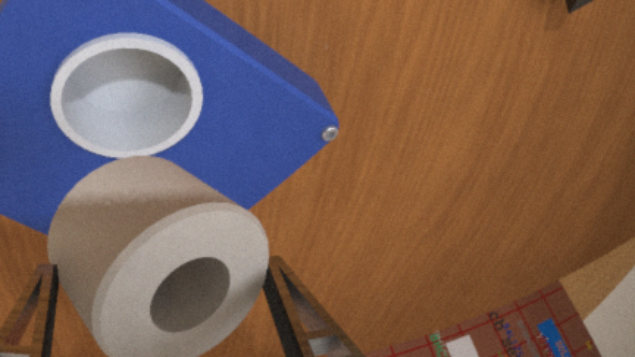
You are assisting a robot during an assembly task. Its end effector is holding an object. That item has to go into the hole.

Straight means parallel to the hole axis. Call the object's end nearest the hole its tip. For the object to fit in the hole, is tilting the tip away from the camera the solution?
No
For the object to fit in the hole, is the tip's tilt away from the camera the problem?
Yes
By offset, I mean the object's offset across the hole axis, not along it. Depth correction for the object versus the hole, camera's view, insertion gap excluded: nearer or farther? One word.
farther
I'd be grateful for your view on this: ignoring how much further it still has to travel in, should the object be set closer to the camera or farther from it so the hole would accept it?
farther
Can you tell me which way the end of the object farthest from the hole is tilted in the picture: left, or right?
Right
